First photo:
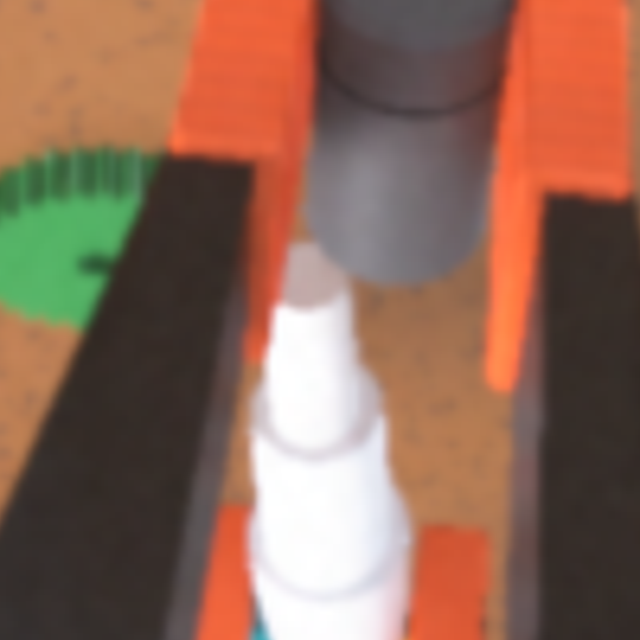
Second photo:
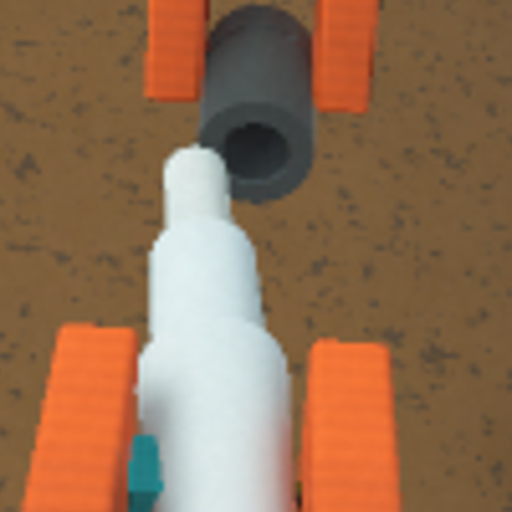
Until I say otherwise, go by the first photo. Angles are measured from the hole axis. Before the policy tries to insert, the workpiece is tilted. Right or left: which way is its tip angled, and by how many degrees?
Left, 6 degrees
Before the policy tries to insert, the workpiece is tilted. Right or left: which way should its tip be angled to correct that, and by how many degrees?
Right, 6 degrees
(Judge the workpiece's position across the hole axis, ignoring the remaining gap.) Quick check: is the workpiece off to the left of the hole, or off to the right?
It's off to the left.
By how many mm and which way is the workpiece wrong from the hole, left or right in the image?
6.1 mm left
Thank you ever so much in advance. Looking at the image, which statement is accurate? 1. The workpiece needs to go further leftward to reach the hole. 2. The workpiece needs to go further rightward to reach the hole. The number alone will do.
2
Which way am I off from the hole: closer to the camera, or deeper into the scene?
Closer to the camera.
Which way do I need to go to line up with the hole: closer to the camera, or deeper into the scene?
Deeper into the scene.
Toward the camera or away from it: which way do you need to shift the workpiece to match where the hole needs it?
Away
